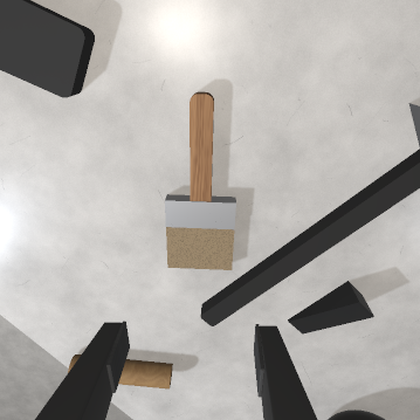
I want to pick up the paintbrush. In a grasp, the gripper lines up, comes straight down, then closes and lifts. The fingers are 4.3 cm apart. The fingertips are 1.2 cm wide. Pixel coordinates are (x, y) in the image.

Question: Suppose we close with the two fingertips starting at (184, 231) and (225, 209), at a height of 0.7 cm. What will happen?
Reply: A finger hits the paintbrush on the way in.
